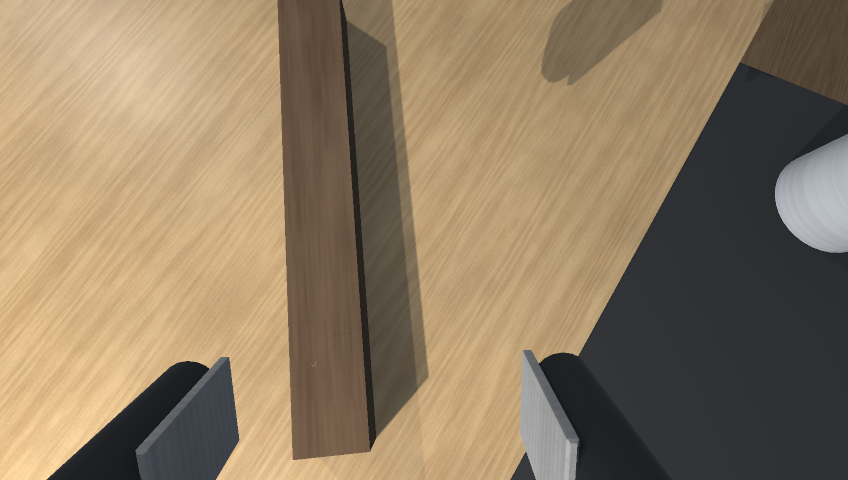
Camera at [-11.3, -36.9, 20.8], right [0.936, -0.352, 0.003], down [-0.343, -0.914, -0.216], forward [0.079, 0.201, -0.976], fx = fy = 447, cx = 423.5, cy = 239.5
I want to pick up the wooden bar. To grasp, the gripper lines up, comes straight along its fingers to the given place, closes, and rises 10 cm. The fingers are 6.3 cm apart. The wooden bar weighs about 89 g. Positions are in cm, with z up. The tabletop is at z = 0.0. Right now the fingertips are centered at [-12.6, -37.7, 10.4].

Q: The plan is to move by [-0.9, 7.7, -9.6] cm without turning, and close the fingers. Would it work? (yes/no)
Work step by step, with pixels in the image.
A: Open fingertips: [257, 214] and [393, 211]
Their height above the table: 0.9 cm
Way in: clear.
The fingers overlap it by 2.2 cm from their tips.
Width at the pads: 3.0 cm
Once gripped, the pads press on it head-on.
Weight: about 89 g
Center of mass: [324, 203]
The pads can hold that.
Answer: yes

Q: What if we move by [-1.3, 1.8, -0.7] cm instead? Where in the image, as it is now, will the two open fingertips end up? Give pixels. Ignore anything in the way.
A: [173, 340] and [435, 334]

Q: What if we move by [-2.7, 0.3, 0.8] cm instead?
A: [85, 437] and [400, 429]
